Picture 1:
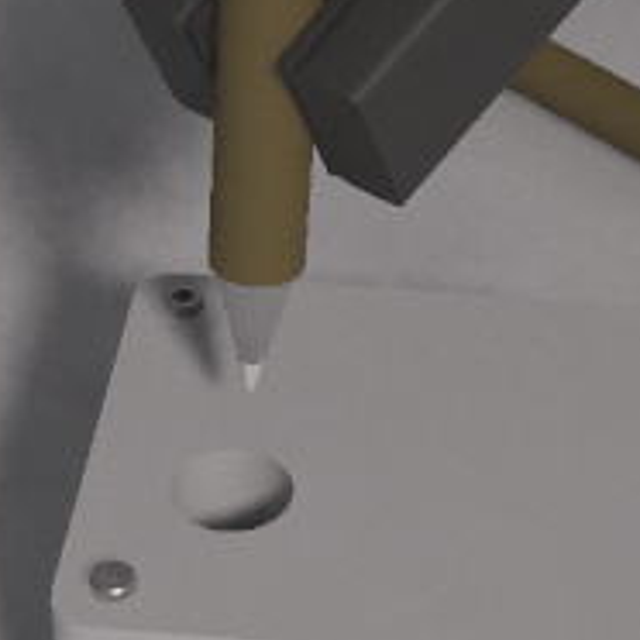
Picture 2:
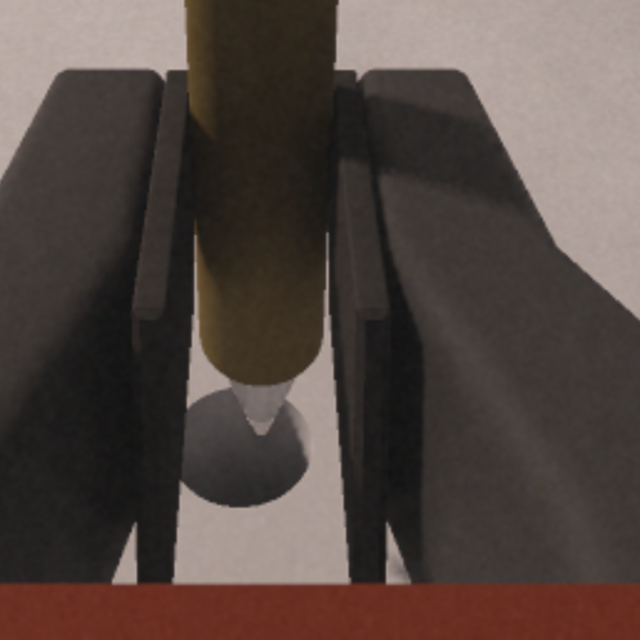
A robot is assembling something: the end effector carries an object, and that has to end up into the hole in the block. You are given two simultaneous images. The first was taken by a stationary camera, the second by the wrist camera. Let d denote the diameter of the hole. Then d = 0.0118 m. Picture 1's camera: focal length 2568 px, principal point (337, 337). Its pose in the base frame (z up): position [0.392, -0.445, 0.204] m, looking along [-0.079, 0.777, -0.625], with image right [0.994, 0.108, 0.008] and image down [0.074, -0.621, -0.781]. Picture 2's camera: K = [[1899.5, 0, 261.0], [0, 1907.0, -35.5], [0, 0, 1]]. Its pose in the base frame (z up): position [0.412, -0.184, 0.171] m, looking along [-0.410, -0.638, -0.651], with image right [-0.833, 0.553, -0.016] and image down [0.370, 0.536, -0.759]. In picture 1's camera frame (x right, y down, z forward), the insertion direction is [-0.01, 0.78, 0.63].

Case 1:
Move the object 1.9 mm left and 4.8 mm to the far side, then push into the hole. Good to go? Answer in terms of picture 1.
Not yet. That move goes the wrong way. Tilt the object's top 3 degrees left and 5 degrees to the near side, pivoting on its bottom. Shift the object 1.9 mm left and 4.8 mm to the near side. Then slide it straight in.

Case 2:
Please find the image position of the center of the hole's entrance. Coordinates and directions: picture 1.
(232, 489)

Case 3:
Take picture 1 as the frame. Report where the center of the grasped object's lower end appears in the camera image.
(249, 387)

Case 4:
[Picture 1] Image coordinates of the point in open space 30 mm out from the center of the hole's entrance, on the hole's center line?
(226, 237)

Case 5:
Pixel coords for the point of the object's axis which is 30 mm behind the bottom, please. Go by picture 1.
(265, 108)

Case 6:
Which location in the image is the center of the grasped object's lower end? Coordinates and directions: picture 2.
(261, 430)

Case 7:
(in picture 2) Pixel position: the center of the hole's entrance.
(241, 445)

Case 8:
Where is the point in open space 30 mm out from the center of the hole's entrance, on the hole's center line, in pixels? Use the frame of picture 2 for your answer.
(231, 198)

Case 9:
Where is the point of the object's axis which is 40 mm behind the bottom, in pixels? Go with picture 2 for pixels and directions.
(261, 104)

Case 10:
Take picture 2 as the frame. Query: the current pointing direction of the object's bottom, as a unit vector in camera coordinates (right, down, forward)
[0.00, 0.68, 0.73]

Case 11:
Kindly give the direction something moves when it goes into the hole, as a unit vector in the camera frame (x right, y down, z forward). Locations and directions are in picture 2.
[0.02, 0.76, 0.65]

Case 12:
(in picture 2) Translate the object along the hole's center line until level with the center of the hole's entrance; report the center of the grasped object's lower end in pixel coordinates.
(263, 495)

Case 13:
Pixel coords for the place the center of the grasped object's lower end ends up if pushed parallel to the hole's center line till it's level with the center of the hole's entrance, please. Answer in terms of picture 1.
(250, 456)
